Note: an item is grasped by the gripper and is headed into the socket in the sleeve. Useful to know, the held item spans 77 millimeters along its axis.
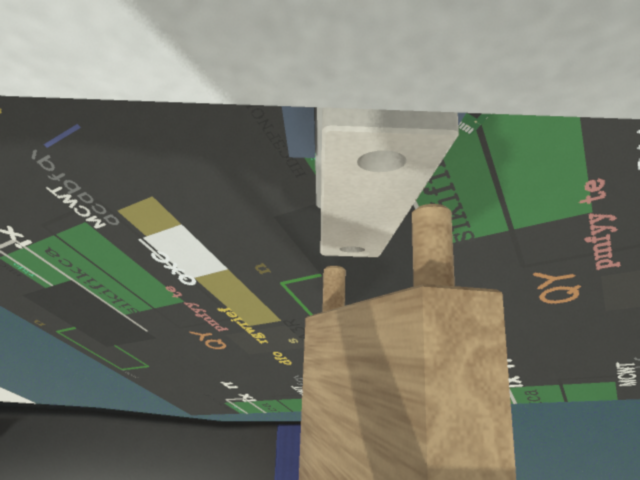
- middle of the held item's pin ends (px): (369, 246)
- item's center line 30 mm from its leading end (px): (368, 413)
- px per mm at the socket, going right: 5.6
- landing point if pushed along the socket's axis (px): (369, 229)
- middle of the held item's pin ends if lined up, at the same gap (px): (362, 237)
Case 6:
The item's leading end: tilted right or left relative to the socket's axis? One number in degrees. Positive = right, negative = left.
0
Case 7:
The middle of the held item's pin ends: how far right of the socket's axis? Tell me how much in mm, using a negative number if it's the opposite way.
1
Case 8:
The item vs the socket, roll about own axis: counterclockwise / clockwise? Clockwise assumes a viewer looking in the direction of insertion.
clockwise
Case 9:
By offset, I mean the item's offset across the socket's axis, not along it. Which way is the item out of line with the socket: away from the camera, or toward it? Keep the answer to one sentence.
It is out of line away from the camera.
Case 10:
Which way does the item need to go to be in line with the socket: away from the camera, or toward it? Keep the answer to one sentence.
It needs to go toward the camera.
